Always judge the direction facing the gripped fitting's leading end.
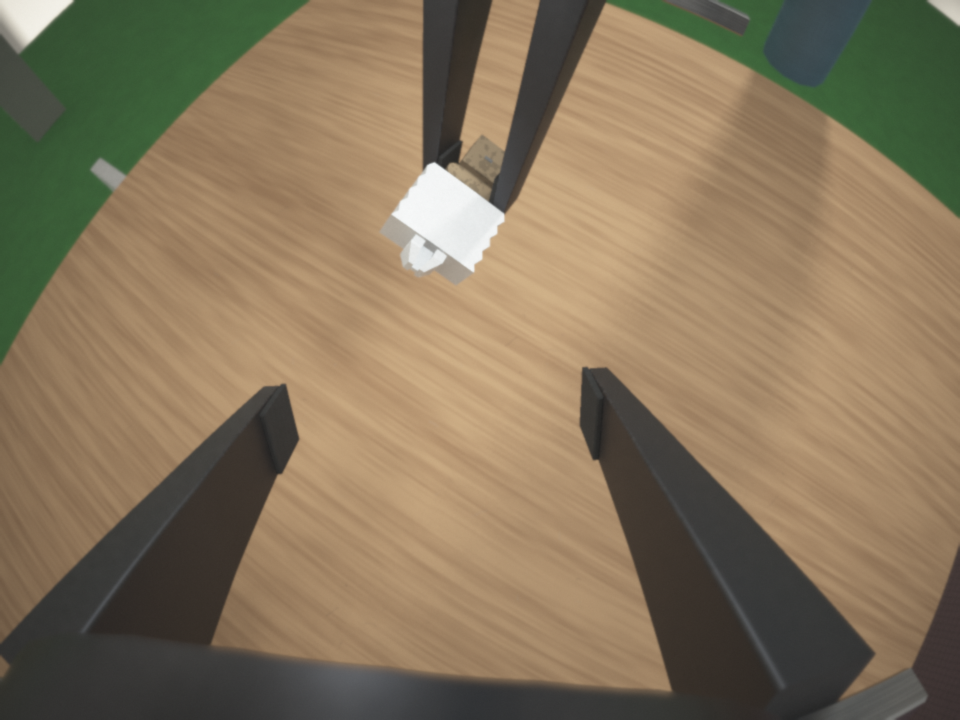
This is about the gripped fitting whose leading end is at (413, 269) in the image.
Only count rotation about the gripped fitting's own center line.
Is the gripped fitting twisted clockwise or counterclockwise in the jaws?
clockwise
